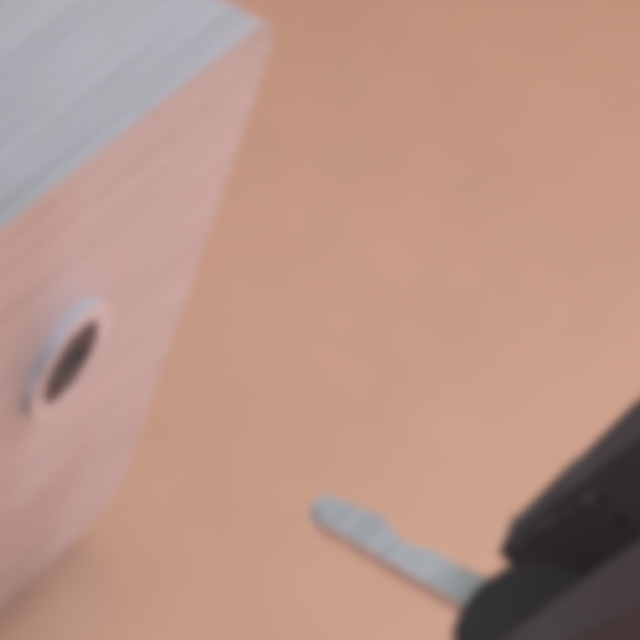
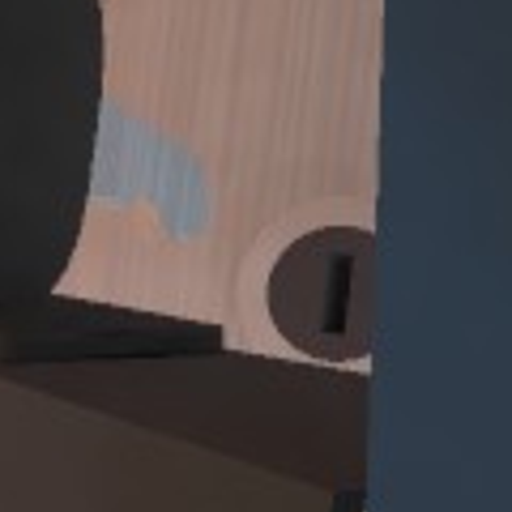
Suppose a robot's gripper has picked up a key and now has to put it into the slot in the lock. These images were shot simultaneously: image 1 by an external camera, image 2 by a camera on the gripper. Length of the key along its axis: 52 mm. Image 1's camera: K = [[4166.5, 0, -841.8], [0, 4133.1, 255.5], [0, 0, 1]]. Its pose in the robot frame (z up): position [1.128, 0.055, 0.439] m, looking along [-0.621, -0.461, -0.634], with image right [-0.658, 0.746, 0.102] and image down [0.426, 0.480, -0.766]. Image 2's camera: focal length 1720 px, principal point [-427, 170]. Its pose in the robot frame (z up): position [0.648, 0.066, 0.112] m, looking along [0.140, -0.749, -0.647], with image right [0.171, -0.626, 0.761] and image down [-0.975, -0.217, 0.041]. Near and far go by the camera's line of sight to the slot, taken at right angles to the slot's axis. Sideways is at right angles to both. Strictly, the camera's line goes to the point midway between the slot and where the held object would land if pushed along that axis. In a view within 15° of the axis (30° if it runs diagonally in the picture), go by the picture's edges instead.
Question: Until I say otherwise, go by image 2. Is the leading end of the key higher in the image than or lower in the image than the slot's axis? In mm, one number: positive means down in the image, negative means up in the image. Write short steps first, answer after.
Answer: Leading end at [196, 214], slot at [337, 293]
Gap along the axis ≈ 40.4 mm
Pushed straight in, it lands at [337, 293]
Its miss has a component of 0.2 px down in the image
Scale that way ≈ 9.96 px/mm
Offset = 0.2 / 9.96 = 0.0 mm
Final answer: 0.0
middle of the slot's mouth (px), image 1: [71, 362]
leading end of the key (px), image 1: [315, 503]
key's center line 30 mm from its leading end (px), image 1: [506, 614]
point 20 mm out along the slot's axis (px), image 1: [190, 430]
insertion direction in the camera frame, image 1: [-0.75, -0.48, 0.46]
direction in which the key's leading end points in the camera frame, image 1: [-0.74, -0.48, 0.46]
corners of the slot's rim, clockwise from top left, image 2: [329, 252], [353, 253], [345, 334], [321, 332]
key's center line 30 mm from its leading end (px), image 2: [46, 128]
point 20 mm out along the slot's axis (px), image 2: [274, 258]
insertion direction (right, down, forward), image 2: [0.63, 0.22, 0.75]
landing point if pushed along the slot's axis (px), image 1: [71, 362]
